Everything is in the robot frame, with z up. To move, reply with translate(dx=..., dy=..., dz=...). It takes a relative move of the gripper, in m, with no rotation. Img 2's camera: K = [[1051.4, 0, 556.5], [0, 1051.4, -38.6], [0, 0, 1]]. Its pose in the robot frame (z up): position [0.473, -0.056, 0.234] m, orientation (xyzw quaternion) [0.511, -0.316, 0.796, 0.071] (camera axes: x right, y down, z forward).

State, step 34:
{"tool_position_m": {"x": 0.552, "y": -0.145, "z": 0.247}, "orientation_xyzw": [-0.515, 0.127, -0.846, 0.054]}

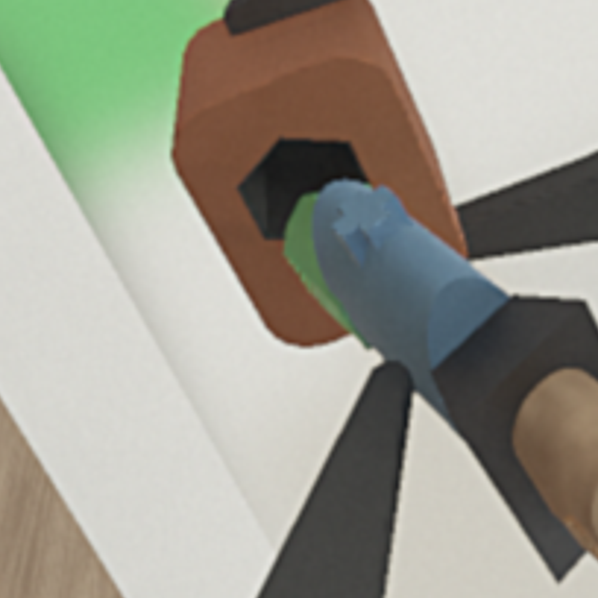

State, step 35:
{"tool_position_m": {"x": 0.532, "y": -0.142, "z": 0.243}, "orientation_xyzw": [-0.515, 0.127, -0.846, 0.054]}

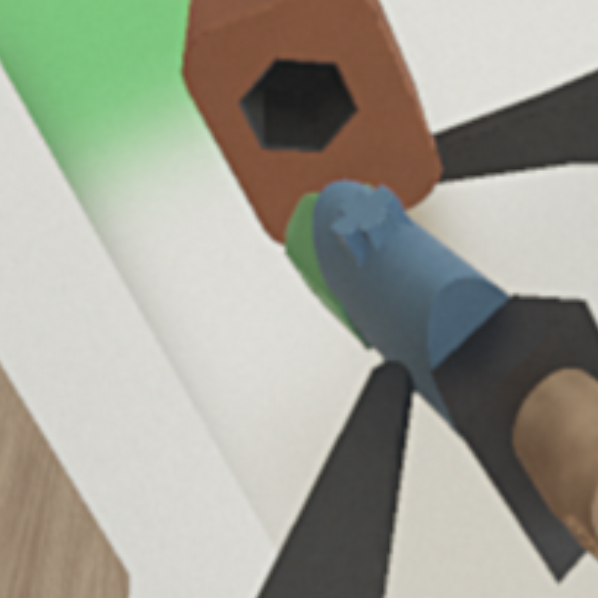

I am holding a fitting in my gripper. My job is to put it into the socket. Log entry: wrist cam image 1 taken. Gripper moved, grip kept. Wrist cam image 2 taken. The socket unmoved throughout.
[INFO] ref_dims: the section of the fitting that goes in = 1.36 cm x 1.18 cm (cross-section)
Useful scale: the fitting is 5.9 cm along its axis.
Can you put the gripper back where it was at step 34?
translate(dx=0.020, dy=-0.003, dz=0.004)
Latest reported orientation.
[-0.515, 0.127, -0.846, 0.054]
